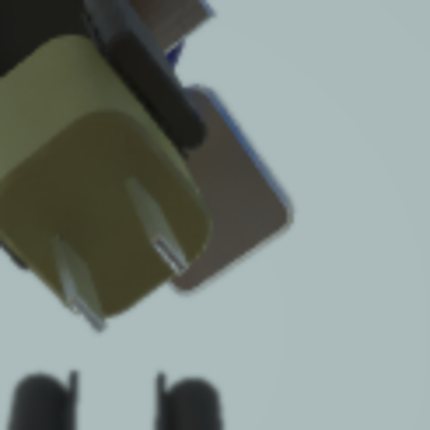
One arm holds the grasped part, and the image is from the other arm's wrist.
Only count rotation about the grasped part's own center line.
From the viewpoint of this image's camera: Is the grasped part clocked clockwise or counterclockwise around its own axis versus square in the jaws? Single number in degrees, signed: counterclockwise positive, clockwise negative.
0
